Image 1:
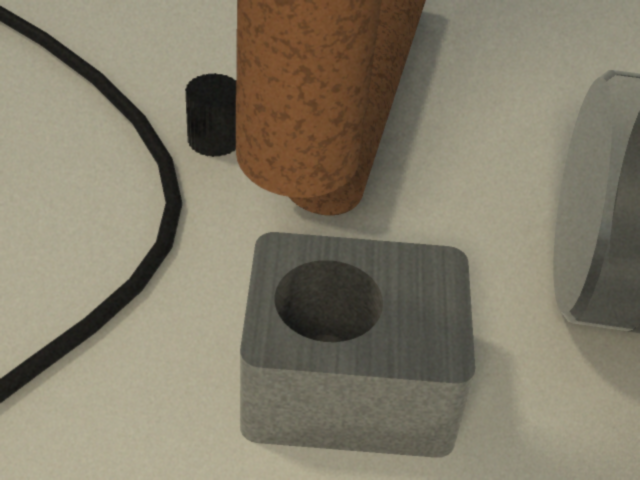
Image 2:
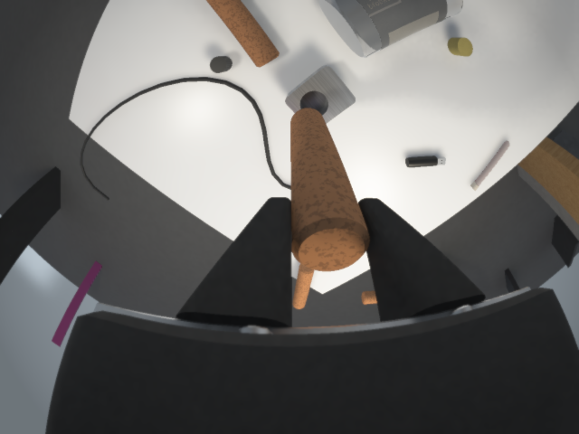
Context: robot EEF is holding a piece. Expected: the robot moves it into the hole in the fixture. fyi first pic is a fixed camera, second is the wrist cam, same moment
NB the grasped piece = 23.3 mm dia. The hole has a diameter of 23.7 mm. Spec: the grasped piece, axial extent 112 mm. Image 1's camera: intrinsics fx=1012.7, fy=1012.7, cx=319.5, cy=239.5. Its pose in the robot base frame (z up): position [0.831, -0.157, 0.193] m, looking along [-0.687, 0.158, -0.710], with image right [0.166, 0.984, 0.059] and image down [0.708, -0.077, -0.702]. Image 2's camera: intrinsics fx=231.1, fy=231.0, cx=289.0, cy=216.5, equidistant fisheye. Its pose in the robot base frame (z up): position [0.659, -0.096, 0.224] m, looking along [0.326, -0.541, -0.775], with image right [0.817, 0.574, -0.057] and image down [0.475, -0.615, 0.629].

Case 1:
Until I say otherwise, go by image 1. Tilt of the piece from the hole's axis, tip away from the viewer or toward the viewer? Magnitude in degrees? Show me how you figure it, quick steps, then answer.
Tip at (297, 159)
30 mm back along its center line: (306, 32)
If it were straight, that would be at (305, 24)
The difference has a component of 7.0 px toward the viewer
At about 3.36 px/mm, that's 7.0 / 3.36 = 2.1 mm
Its tail end leans asin(2.1 / 30) = 4° that way, so its tip points away from the viewer
Answer: Away, 4°
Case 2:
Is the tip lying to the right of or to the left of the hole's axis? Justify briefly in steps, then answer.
Tip at (297, 159), hole at (328, 299)
Gap along the axis ≈ 39.5 mm
Pushed straight in, it lands at (289, 297)
Its miss has a component of 39.2 px to the left
Scale that way ≈ 4.6 px/mm
Offset = 39.2 / 4.6 = 8.5 mm
Answer: Left
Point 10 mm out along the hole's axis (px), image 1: (331, 268)
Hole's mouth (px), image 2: (314, 104)
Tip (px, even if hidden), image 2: (307, 123)
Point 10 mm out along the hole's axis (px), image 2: (314, 106)
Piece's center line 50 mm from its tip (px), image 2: (314, 154)
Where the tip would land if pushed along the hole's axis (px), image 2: (306, 110)
